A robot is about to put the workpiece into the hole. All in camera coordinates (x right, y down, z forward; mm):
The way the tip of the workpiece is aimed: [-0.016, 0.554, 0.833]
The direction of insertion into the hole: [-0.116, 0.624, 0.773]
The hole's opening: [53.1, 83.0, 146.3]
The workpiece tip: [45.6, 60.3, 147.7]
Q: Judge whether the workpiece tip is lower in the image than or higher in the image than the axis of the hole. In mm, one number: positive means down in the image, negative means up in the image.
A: -18
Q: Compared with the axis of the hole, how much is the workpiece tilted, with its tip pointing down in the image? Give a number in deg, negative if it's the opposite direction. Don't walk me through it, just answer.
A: -5
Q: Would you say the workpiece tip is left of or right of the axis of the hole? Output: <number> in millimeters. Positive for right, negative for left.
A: -9
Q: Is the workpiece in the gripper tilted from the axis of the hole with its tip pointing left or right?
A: right
